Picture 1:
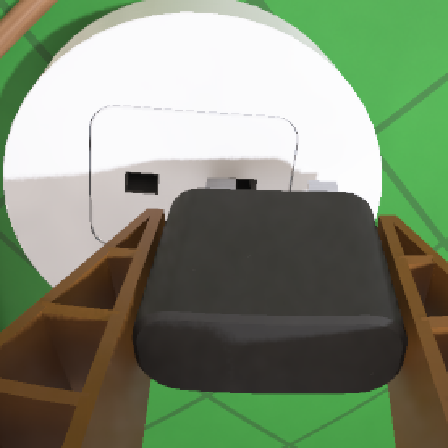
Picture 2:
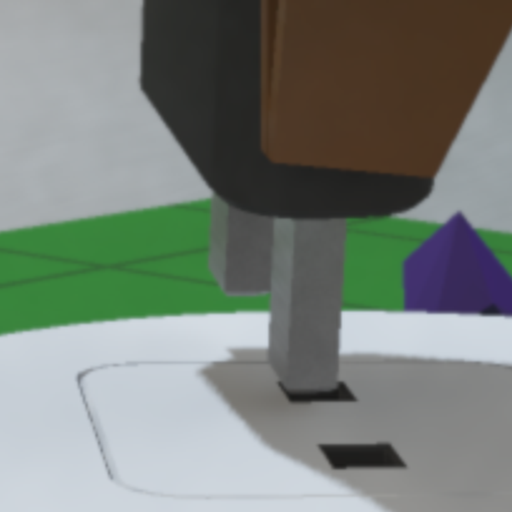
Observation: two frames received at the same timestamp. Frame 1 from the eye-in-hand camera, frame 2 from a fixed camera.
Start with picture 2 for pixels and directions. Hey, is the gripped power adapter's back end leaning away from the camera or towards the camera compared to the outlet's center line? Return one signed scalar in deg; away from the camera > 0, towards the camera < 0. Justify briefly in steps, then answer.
If it were straight, the gripped power adapter would be seen about 79° from end-on
It's seen about 70° from end-on
Its back end leans 79 - 70 = 9° towards the camera, so its tip points away from the camera
So: -9

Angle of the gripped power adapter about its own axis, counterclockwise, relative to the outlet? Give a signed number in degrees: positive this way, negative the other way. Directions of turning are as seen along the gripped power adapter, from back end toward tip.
6

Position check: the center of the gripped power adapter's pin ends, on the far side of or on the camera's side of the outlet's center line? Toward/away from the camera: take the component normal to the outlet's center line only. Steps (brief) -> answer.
Picture 2: tip at (269, 330), outlet at (338, 422)
Picture 1: tip at (272, 186), outlet at (190, 186)
Let g be the gap along the axis, d the offset away from picture 2's camera, and s the offset to the right in picture 2
s ≈ -5.5 mm
In picture 2 it looks 7.2 mm out along the axis: 0.98 g + 0.22 d = 7.2
In picture 1 it looks 17.9 mm across the axis (right is positive): 0.97 d - 0.24 s = 17.9
Solving: g = 3.5 mm, d = 17.1 mm
So: far side

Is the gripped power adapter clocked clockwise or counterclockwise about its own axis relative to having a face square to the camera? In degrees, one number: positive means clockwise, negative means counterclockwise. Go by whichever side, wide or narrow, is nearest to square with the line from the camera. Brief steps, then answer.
Across its tip, its midline runs from (244, 331) to (293, 329)
Square to the camera, that would run from (244, 329) to (294, 331)
So it's rolled about 14° counterclockwise
So: -14

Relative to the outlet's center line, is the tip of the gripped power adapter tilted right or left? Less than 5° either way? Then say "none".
none

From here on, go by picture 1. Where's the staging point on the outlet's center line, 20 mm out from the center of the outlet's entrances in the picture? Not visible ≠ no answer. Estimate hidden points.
(193, 237)

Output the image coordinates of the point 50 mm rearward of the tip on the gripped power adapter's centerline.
(269, 350)

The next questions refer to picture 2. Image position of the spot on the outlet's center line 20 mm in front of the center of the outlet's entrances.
(344, 156)

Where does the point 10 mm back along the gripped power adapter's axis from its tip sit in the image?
(275, 211)

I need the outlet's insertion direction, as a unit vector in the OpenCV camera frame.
[-0.02, 0.99, 0.15]

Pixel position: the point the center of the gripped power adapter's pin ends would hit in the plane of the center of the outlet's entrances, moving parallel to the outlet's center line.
(268, 374)

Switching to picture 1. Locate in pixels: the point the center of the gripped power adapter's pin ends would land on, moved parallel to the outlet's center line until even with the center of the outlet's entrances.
(269, 178)

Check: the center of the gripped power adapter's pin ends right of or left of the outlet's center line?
right

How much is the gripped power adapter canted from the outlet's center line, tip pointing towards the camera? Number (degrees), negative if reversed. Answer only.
-2

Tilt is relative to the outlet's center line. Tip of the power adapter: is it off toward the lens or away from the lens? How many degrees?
Away from the lens, 2°
